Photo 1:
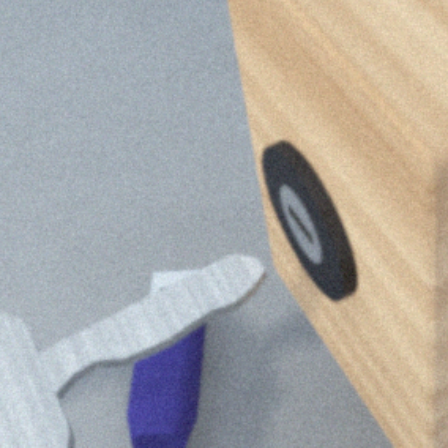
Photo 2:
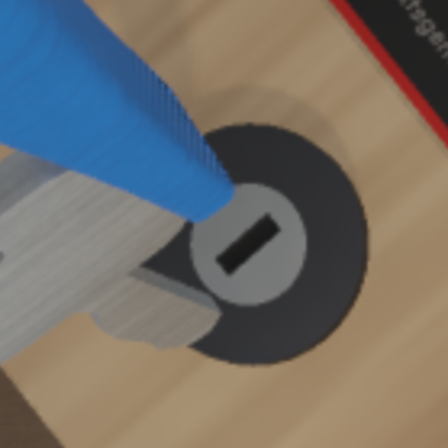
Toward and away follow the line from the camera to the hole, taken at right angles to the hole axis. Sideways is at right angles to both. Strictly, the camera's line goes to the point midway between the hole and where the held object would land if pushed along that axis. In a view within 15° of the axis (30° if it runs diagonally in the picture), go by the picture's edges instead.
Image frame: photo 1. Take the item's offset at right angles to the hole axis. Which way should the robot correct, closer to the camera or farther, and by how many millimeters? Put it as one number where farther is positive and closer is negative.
+10 mm
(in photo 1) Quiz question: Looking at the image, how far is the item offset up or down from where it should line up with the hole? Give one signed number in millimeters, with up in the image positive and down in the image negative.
-3 mm
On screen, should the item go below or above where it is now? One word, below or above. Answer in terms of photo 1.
above
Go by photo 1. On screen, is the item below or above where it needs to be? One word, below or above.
below
